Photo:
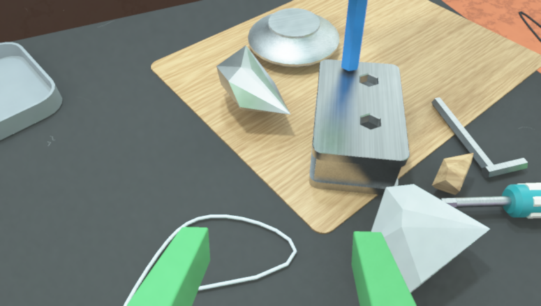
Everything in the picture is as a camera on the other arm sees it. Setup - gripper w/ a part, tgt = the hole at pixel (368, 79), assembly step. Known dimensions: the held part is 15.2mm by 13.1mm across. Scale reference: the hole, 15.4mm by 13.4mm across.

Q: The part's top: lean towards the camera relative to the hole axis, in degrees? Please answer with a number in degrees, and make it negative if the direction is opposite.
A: -6.9
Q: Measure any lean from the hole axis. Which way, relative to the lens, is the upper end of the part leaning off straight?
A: Away from the lens
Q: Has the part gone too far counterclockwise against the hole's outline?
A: No
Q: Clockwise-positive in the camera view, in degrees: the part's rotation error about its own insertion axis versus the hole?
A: 9.5°
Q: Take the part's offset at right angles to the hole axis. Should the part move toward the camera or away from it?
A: toward
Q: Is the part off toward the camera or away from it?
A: away
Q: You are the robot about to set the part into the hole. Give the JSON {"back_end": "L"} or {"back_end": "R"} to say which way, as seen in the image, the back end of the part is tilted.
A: {"back_end": "L"}
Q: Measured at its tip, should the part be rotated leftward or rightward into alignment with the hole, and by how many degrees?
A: Leftward, 2.6°
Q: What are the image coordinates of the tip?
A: (349, 66)
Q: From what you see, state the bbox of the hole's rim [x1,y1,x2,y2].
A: [360, 73, 377, 85]
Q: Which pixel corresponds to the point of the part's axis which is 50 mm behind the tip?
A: (357, 4)
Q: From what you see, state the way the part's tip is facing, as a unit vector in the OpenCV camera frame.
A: [0.02, 0.74, 0.68]
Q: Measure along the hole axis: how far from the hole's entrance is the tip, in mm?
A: 2.7 mm
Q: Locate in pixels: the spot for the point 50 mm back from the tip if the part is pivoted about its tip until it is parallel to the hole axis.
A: (359, 8)
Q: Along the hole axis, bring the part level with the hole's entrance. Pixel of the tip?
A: (349, 68)
